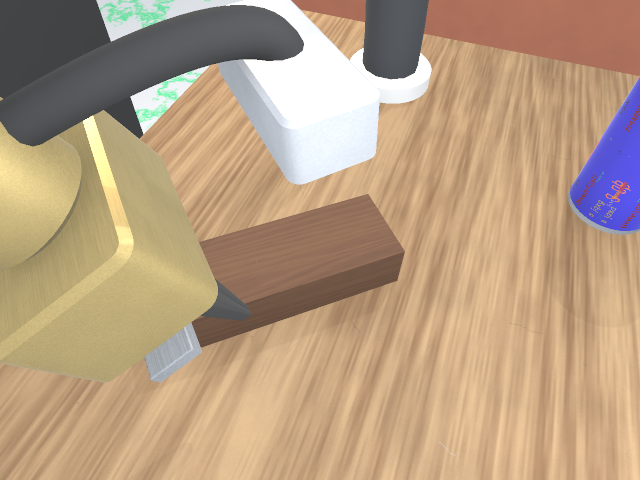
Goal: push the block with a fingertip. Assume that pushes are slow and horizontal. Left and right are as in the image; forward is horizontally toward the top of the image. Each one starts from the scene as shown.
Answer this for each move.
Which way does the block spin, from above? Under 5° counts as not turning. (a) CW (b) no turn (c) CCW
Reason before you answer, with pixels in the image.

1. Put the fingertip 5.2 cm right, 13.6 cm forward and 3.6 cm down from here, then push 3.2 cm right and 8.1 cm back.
Center of mass: [278, 269]
Path: [332, 186] to [381, 269]
Looking along the push, its line passes 6.3 cm left of the center of mass.
Pushing on the left turns it clockwise.
Answer: a

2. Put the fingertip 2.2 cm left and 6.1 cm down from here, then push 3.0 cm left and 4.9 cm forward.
Center of mass: [278, 269]
Path: [221, 359] to [188, 294]
Looking along the push, its line passes 6.3 cm left of the center of mass.
Pushing on the left turns it clockwise.
Answer: a

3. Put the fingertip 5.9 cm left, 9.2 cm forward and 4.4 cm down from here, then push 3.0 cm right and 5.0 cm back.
Center of mass: [278, 269]
Path: [184, 234] to [214, 290]
Looking along the push, its line passes 4.8 cm right of the center of mass.
Pushing on the right turns it counterclockwise.
Answer: c
